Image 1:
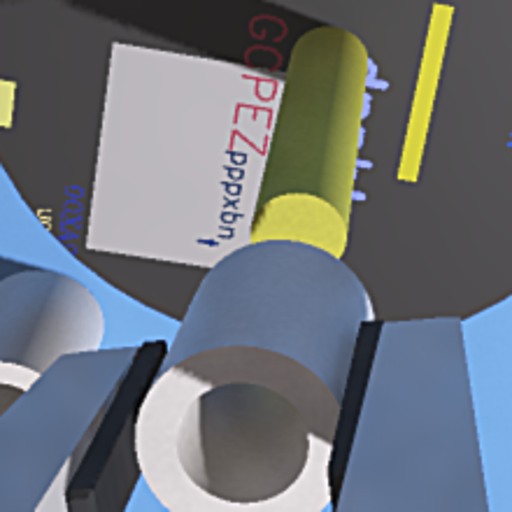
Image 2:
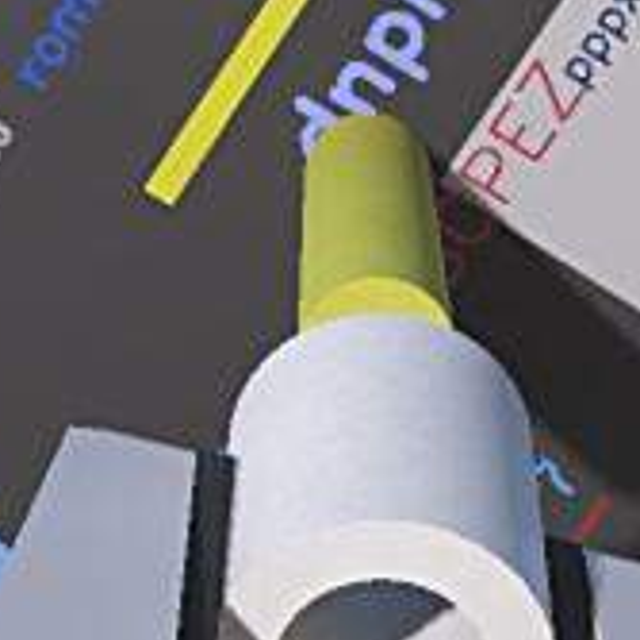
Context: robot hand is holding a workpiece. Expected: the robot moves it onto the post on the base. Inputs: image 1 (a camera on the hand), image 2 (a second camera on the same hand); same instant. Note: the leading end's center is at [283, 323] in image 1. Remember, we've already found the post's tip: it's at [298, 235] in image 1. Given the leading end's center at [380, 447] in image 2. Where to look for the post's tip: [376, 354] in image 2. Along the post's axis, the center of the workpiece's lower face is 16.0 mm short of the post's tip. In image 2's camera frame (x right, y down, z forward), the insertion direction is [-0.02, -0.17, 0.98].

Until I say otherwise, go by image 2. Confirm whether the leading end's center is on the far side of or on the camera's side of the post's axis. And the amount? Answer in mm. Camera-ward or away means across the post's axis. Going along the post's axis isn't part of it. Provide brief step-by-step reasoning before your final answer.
Image 2: leading end at [380, 447], post at [376, 354]
Image 1: leading end at [283, 323], post at [298, 235]
Let g be the gap along the axis, d the offset away from image 2's camera, and s the offset to the right in image 2
s ≈ -0.1 mm
In image 2 it looks 5.3 mm out along the axis: 0.33 g + 0.94 d = 5.3
In image 1 it looks 8.4 mm out along the axis: 0.53 g - 0.69 d + 0.5 s = 8.4
Solving: g = 16.0 mm, d = 0.0 mm
So: 0.0 mm

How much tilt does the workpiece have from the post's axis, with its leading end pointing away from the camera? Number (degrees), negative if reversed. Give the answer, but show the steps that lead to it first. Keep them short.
If it were straight, the workpiece would be seen about 21° from end-on
It's seen about 30° from end-on
Its tail end leans 30 - 21 = 9° away from the camera, so its leading end points towards the camera
So: -9

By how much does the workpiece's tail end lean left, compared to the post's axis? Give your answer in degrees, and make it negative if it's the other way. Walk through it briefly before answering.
Leading end at [380, 447]
10 mm back along its center line: [380, 542]
If it were straight, that would be at [383, 516]
The difference has a component of 4.6 px left
At about 18.33 px/mm, that's 4.6 / 18.33 = 0.3 mm
Its tail end leans asin(0.3 / 10) = 2° that way, so its leading end points right
So: +2
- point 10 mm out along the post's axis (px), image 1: [288, 288]
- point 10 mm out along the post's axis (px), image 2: [379, 410]
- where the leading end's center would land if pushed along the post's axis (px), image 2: [375, 354]
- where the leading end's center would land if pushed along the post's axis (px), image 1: [298, 235]

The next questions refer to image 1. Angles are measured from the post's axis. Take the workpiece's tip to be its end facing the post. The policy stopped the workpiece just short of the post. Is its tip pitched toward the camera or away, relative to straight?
Its tip is pitched away from the camera.
